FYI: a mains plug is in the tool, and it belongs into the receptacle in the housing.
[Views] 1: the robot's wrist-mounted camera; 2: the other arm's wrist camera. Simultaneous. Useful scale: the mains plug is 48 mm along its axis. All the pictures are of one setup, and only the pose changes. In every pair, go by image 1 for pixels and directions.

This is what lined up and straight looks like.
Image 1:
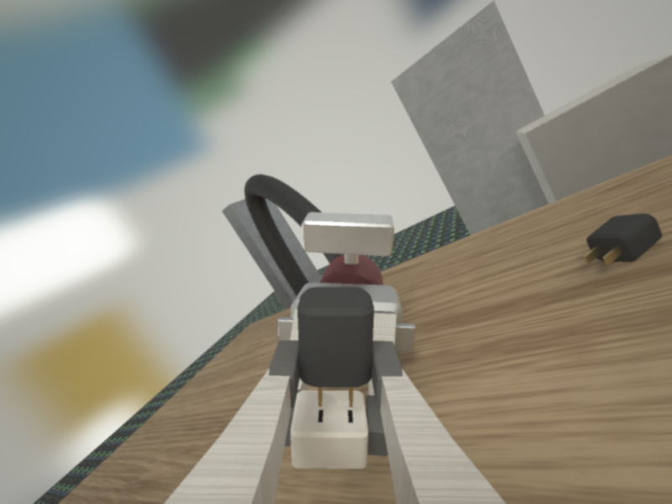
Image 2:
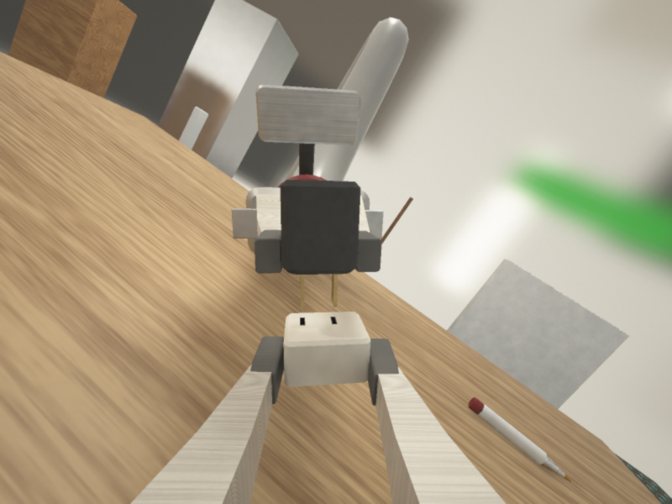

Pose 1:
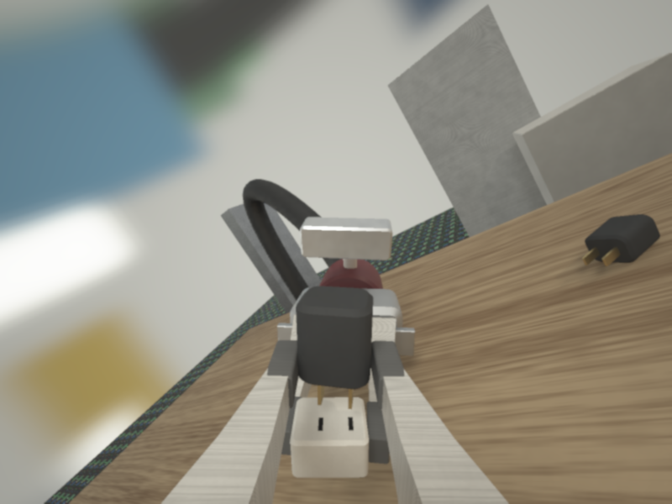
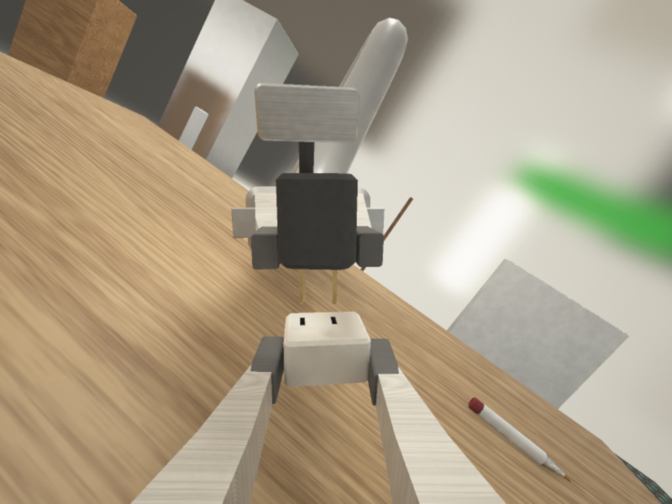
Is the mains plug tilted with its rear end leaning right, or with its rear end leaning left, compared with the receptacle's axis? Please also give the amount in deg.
Right, 1°

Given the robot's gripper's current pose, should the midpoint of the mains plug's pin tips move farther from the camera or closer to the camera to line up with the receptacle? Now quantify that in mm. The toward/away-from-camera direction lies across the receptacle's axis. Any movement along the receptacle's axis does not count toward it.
Closer, 1.8 mm

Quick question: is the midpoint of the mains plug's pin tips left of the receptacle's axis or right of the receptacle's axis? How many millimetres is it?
Right, 0.1 mm

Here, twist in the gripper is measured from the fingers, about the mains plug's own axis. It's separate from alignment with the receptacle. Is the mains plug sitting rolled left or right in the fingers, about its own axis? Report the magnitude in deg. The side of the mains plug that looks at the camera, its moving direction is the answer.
Left, 9°

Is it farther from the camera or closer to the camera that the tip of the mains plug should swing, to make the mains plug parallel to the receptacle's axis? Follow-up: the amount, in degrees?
Closer, 1°
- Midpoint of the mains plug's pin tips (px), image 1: [335, 402]
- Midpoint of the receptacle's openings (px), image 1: [335, 423]
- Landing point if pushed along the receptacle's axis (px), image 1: [336, 420]
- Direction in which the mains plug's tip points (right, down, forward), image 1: [0.00, 0.97, 0.26]
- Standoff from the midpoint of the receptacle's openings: 9.3 mm

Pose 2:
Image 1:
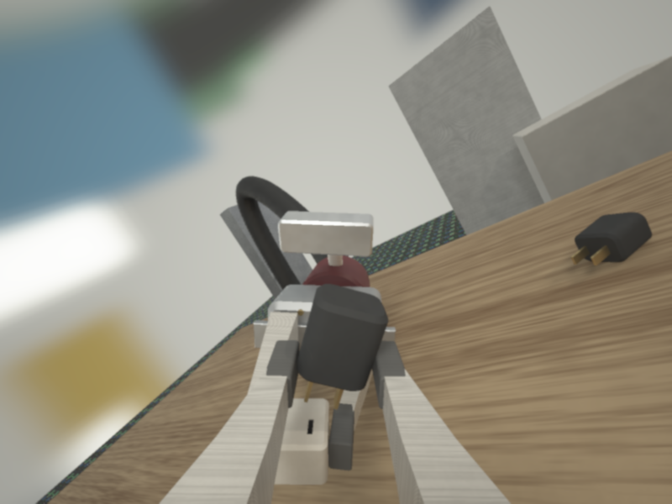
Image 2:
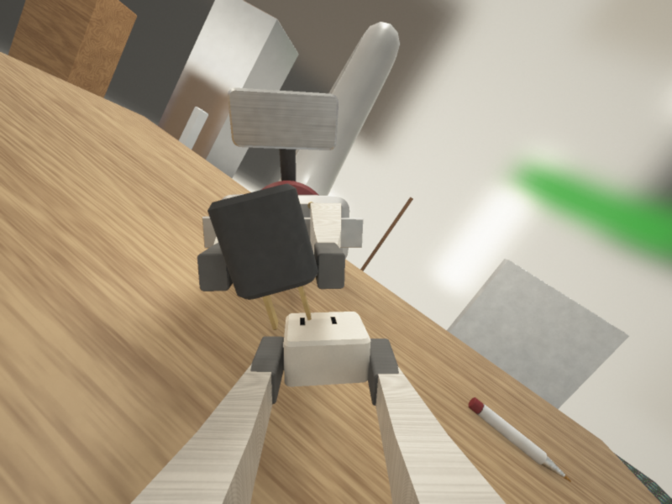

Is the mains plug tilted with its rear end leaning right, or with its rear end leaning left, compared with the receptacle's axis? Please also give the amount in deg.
Right, 15°

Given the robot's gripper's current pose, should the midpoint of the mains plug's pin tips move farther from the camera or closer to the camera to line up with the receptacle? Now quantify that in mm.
Closer, 7.6 mm

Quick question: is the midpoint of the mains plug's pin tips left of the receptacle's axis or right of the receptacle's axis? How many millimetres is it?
Right, 11.0 mm

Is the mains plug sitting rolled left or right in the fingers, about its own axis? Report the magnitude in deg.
0°

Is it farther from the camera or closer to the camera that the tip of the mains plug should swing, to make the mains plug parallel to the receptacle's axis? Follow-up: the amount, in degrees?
Closer, 2°
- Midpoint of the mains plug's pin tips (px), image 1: [320, 400]
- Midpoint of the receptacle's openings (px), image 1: [294, 426]
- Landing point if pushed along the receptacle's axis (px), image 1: [320, 409]
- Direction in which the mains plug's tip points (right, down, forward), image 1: [-0.26, 0.93, 0.25]
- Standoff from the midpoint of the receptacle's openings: 4.4 mm

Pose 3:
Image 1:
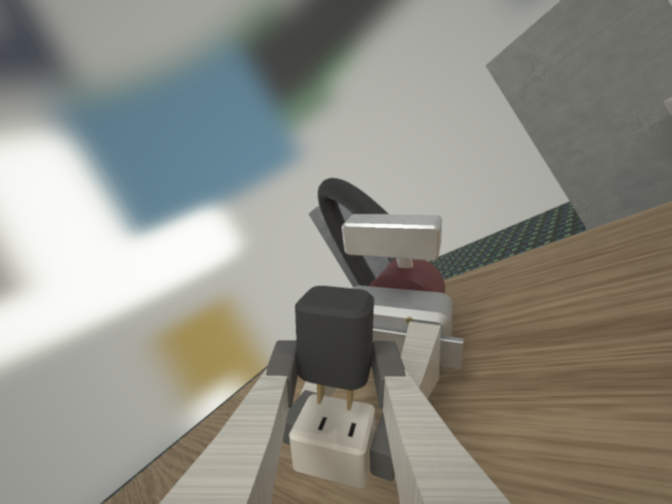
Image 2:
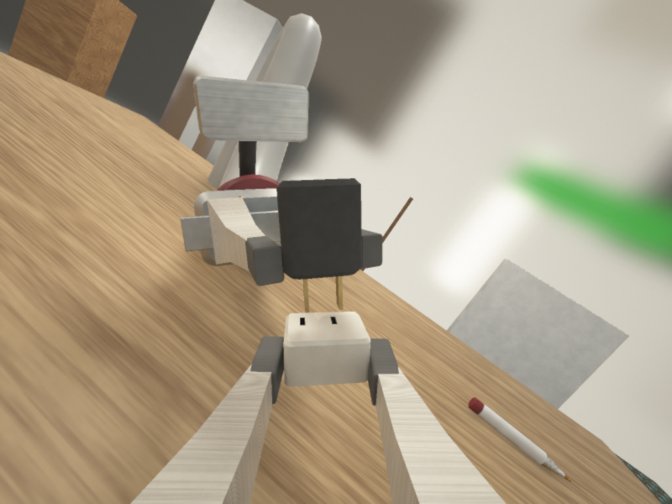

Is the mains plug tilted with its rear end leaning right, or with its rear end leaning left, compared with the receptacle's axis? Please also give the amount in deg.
Right, 3°

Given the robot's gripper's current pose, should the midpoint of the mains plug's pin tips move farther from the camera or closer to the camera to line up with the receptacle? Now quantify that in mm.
Closer, 5.0 mm

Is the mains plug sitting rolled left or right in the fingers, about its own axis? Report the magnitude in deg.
Left, 15°

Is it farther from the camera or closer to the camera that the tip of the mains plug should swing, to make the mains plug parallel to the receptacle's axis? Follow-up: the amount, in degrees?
Closer, 1°
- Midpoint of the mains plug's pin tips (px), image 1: [335, 402]
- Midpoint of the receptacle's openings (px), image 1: [337, 426]
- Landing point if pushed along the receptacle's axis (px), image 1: [336, 416]
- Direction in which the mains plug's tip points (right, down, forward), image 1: [0.00, 0.97, 0.26]
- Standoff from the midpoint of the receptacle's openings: 7.5 mm

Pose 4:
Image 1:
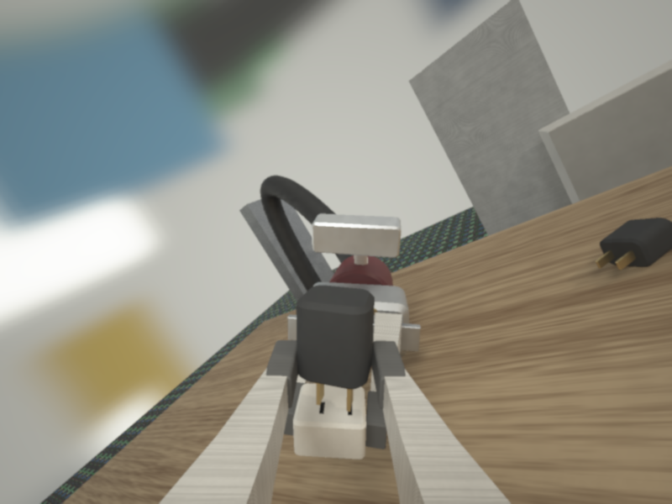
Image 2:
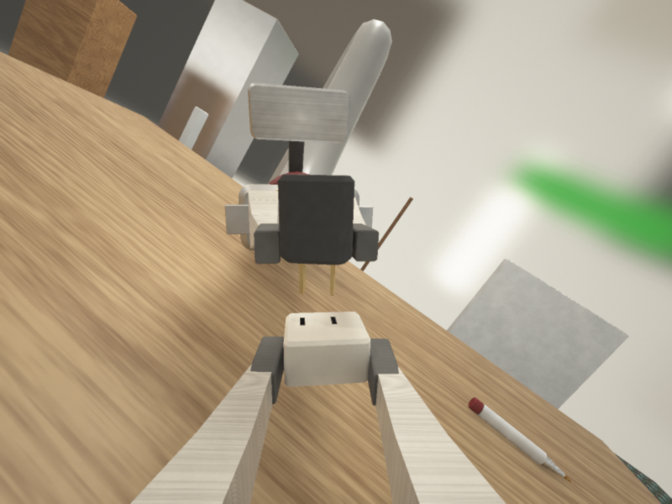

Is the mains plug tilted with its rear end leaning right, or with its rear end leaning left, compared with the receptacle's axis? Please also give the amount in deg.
Right, 1°

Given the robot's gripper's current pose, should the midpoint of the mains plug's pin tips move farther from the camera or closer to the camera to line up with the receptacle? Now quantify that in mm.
Farther, 7.5 mm

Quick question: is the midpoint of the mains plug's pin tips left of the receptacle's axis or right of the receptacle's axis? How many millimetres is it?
Left, 0.6 mm

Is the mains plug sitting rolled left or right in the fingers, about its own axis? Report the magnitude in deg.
Left, 14°

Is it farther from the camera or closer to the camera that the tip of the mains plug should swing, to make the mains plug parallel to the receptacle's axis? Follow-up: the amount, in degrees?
Farther, 3°
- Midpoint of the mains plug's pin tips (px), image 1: [334, 403]
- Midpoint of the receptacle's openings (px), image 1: [336, 408]
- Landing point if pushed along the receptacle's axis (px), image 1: [334, 422]
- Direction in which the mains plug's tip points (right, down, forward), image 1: [-0.01, 0.98, 0.21]
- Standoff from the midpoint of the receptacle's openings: 9.5 mm

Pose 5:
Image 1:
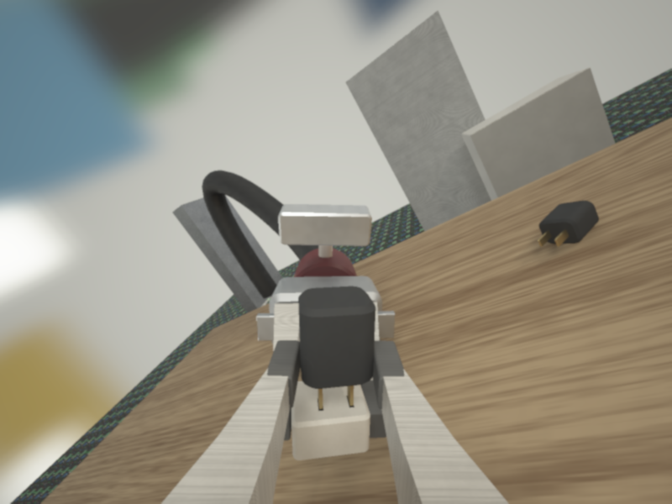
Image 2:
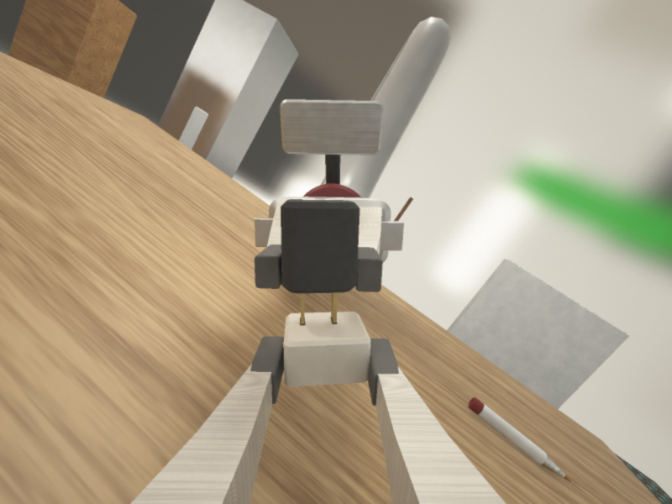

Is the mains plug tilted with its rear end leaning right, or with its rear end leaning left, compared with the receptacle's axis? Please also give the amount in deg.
0°

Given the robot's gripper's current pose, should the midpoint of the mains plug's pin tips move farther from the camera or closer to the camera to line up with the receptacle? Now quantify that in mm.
Closer, 0.1 mm

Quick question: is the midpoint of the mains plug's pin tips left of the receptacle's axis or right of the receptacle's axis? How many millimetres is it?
0.0 mm

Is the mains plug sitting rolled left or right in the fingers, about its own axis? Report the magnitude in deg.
Right, 8°

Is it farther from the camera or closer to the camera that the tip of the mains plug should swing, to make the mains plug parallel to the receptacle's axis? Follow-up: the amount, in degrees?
0°
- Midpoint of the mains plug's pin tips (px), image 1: [335, 402]
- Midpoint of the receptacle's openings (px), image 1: [335, 402]
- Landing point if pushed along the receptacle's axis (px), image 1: [335, 402]
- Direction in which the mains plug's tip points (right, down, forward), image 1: [0.00, 0.97, 0.26]
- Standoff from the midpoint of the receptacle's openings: 0.2 mm
